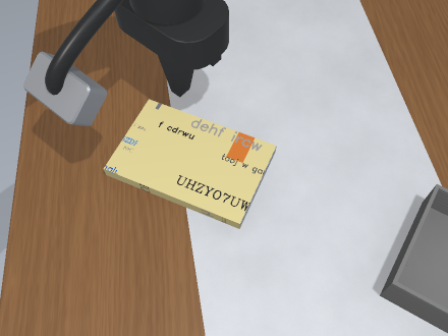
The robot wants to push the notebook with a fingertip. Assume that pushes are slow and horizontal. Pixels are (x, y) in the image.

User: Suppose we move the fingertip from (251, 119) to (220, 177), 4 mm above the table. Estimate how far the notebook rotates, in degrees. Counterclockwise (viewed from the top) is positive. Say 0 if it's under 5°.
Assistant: -32
